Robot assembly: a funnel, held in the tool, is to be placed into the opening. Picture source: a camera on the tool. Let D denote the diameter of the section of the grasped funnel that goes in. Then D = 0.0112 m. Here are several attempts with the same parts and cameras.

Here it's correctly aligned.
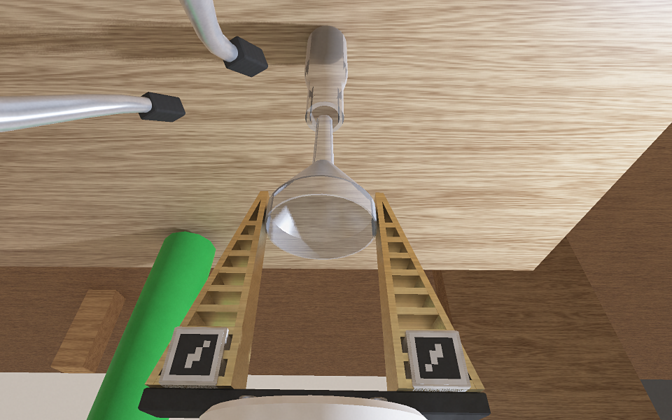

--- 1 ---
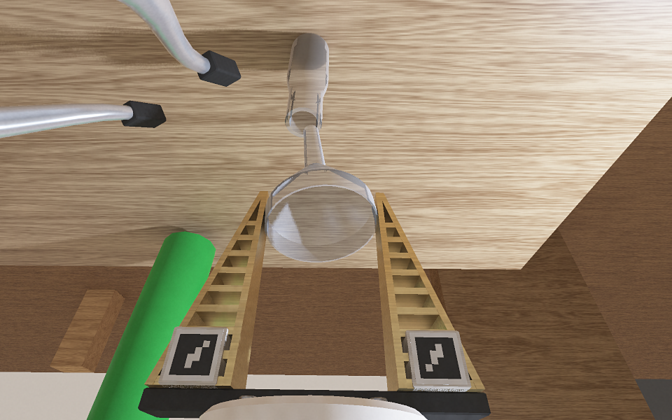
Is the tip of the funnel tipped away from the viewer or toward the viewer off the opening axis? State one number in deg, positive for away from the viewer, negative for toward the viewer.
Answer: 7
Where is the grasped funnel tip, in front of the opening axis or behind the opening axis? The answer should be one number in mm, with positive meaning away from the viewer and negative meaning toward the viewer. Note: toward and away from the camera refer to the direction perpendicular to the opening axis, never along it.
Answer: -2
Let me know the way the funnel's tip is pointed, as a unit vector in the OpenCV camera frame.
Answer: [-0.10, -0.69, 0.72]
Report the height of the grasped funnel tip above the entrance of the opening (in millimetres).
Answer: 9 mm

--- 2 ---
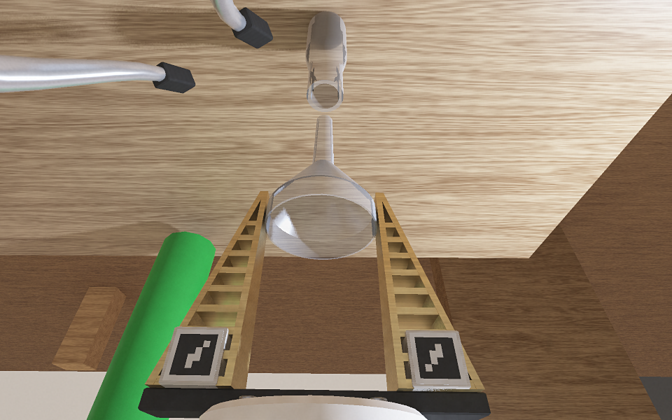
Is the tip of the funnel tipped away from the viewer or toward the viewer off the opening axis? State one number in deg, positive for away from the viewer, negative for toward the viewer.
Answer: 0
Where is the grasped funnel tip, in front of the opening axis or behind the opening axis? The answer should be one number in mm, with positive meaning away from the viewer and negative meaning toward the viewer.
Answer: 2
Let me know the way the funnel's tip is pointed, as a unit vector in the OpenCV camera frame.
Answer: [0.01, -0.77, 0.63]
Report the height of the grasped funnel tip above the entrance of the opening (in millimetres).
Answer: 22 mm

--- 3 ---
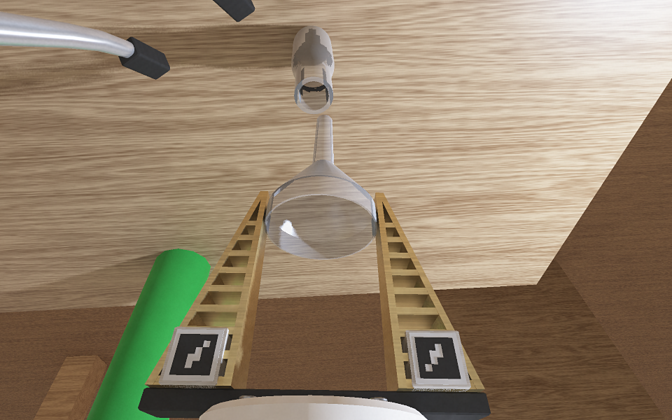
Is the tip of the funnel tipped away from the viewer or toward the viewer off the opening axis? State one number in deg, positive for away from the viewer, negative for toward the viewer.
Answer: -8
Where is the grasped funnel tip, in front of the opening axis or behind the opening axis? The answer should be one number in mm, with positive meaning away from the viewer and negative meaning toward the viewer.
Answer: 11
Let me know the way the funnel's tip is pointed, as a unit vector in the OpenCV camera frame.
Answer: [0.01, -0.77, 0.63]
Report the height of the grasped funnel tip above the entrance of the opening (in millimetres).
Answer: 9 mm

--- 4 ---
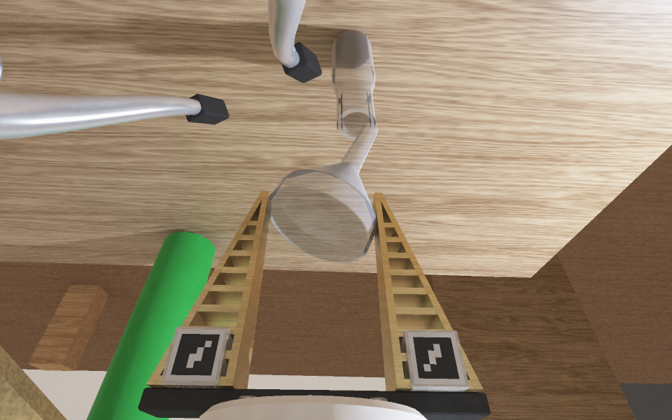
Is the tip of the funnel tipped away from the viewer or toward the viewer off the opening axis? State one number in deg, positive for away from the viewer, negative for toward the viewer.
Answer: 5
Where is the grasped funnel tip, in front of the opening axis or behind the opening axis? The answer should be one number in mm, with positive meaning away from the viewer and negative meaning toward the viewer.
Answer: 2
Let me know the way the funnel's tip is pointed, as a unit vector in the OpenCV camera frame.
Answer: [0.38, -0.69, 0.61]
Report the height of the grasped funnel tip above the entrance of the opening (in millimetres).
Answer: 3 mm
